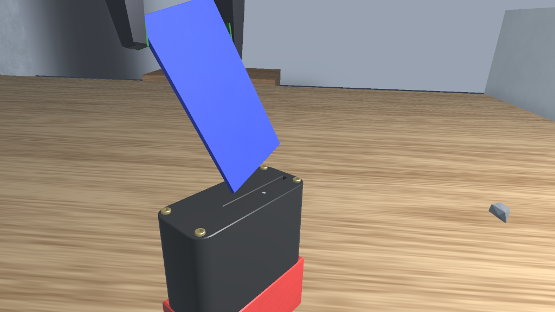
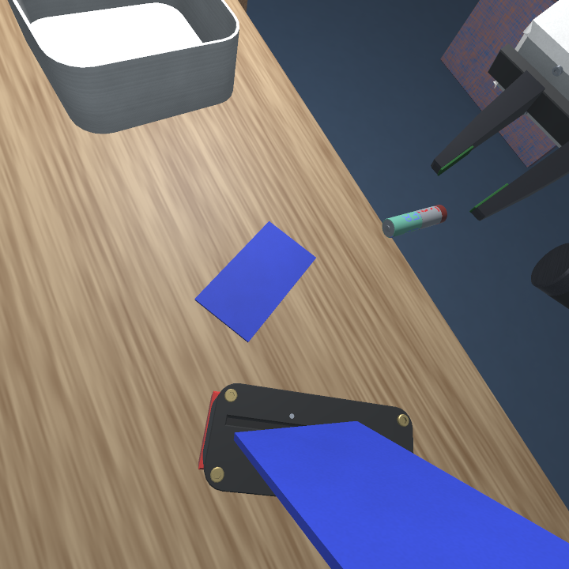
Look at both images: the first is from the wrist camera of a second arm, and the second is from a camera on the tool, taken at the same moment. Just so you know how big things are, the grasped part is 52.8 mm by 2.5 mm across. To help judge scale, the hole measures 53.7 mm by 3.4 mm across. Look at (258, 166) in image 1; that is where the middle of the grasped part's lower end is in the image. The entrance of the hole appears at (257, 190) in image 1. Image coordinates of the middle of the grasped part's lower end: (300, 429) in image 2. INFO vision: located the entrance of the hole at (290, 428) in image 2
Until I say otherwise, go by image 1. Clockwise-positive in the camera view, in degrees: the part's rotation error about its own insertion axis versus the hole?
-9°

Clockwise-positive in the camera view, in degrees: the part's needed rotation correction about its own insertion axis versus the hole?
9°
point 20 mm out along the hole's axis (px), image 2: (303, 429)
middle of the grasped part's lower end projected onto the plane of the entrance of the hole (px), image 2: (290, 428)
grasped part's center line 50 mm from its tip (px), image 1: (219, 90)
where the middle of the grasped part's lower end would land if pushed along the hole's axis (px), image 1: (258, 190)
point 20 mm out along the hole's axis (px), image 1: (258, 160)

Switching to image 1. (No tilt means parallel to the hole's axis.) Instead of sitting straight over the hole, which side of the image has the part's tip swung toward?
Right

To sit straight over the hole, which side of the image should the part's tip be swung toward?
Left
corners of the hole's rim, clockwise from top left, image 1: (223, 206), (283, 175), (287, 177), (227, 208)
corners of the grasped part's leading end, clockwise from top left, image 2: (234, 432), (356, 420), (356, 427), (233, 439)
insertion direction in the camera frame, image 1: [-0.03, 0.93, 0.37]

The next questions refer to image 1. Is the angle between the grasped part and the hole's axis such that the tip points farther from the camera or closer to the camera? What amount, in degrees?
0°
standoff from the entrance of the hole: 16.2 mm

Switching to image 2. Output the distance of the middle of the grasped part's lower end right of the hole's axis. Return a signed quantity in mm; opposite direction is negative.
0.0
